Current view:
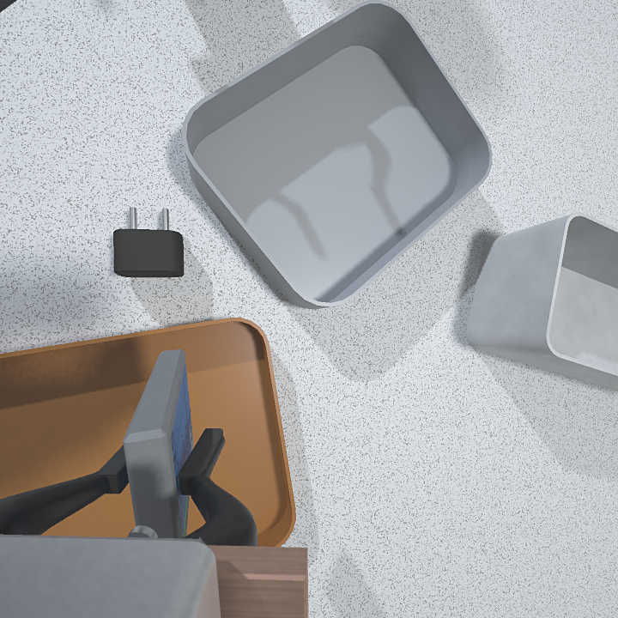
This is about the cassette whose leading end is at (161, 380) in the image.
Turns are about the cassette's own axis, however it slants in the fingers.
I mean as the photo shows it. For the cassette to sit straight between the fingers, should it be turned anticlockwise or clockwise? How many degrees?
Clockwise, 18°
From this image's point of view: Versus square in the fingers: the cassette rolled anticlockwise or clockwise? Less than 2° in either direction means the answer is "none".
Anticlockwise
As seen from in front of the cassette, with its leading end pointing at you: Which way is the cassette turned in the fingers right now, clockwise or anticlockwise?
Anticlockwise
